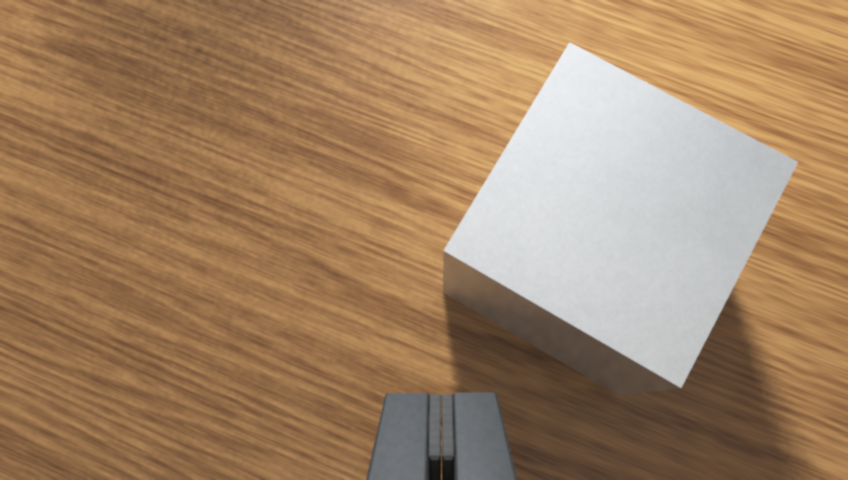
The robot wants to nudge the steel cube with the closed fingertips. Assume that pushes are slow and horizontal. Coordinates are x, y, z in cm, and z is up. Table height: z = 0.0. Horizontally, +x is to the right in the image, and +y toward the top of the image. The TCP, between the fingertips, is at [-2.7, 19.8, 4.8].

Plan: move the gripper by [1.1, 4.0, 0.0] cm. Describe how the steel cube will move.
It slides, and turns clockwise by about 20° (seen from above).

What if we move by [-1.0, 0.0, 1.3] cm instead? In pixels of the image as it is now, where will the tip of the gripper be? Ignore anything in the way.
[387, 441]

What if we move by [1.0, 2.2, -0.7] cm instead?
[487, 329]

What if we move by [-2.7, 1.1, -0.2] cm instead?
[307, 381]

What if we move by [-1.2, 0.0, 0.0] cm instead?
[381, 439]

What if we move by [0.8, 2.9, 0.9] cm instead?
[481, 284]
